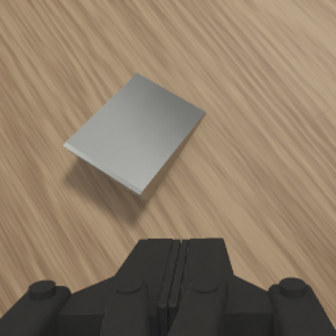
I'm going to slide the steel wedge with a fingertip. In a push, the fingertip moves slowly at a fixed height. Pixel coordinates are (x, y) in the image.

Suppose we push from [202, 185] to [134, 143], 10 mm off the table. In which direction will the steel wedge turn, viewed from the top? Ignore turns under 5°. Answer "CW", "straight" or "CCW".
straight
